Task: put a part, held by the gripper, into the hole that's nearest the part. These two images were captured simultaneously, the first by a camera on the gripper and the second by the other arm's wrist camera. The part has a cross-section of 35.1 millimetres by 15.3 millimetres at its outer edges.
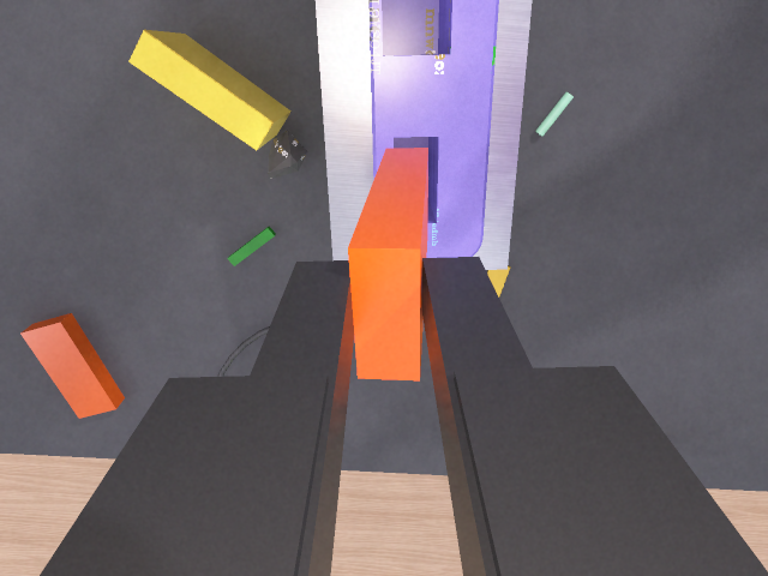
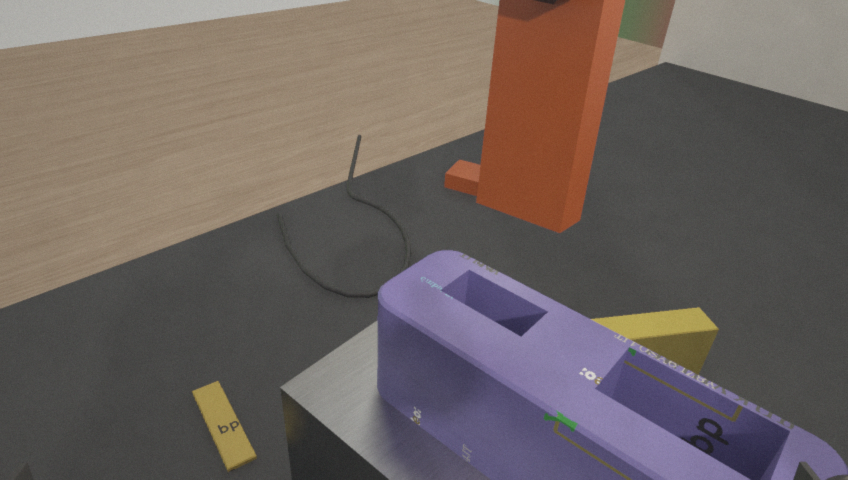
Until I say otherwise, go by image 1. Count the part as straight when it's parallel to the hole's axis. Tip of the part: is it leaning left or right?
Right.
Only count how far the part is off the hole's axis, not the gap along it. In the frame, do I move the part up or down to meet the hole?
down
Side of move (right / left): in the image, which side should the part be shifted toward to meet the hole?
Right
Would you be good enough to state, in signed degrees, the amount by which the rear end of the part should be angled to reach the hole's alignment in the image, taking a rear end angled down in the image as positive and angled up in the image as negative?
-4°
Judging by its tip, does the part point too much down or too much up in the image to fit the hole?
up
